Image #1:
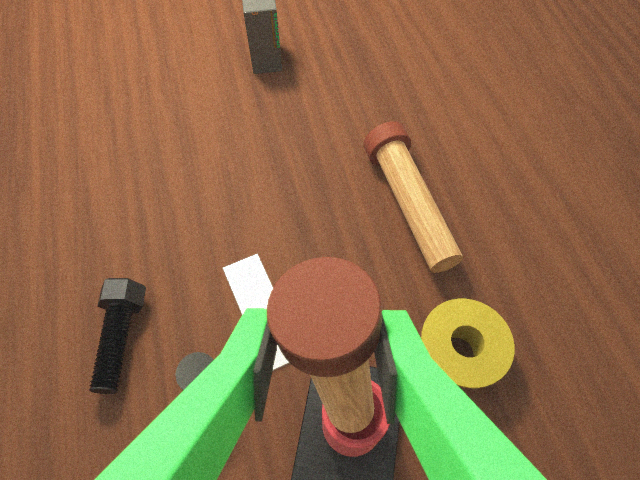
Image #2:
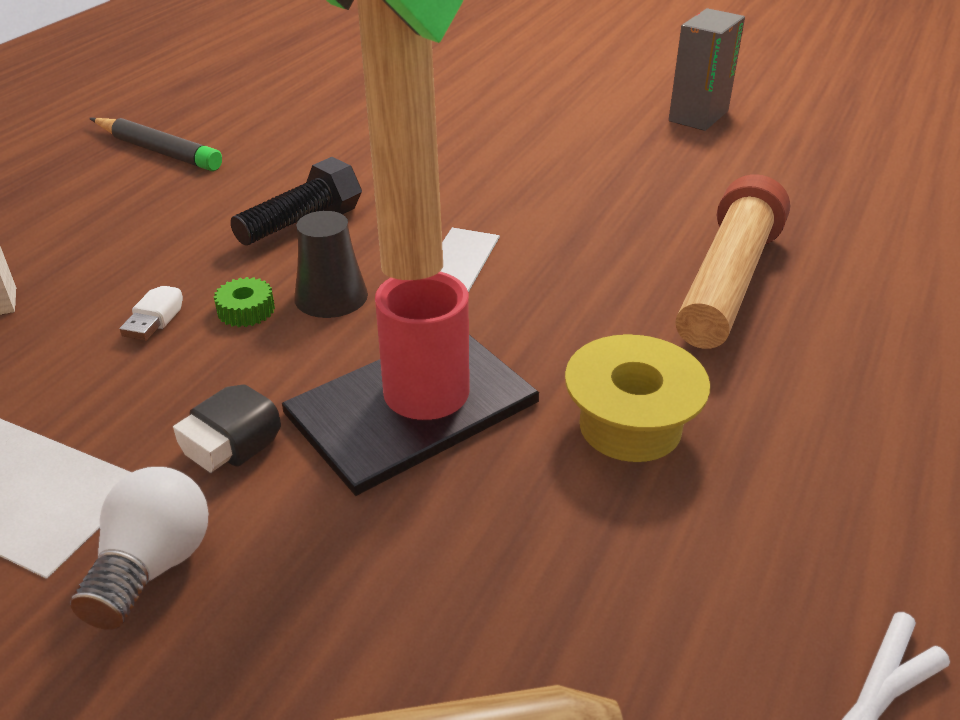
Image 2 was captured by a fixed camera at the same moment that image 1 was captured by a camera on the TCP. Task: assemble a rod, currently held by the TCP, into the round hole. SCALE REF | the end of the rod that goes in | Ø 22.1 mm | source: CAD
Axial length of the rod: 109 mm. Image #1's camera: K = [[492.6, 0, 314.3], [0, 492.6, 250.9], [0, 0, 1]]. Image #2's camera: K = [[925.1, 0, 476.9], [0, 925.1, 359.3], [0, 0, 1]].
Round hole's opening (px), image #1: (356, 411)
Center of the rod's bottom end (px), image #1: (350, 408)
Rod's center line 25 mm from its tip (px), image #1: (346, 392)
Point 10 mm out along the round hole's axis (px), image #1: (357, 407)
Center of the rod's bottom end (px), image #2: (412, 266)
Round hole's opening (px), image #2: (421, 294)
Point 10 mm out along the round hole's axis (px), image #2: (420, 271)
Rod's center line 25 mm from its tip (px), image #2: (407, 199)
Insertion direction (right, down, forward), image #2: [0.00, 0.78, 0.63]
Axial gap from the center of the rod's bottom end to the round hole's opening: 10.8 mm
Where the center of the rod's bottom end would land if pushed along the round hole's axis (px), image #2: (413, 291)
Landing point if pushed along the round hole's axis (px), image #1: (349, 412)

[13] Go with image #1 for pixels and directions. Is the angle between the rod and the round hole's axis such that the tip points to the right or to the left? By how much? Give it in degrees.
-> Right, 7°

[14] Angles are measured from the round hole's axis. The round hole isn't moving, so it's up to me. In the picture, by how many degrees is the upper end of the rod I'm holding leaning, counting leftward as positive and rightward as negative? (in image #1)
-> 7°

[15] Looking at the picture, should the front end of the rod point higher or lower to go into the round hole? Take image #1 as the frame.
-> higher

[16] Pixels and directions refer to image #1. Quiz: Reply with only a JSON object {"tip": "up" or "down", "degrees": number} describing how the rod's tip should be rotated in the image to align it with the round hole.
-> {"tip": "up", "degrees": 5}

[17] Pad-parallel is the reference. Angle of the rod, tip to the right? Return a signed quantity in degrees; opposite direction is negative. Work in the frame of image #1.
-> +7

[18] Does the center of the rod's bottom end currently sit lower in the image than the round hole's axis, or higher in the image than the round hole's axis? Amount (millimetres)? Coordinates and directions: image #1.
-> Lower, 0.5 mm

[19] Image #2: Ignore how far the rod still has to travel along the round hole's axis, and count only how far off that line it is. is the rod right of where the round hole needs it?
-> no

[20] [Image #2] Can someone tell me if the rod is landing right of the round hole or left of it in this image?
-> It's landing left of it.

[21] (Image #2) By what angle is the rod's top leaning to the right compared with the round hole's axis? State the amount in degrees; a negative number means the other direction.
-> -1
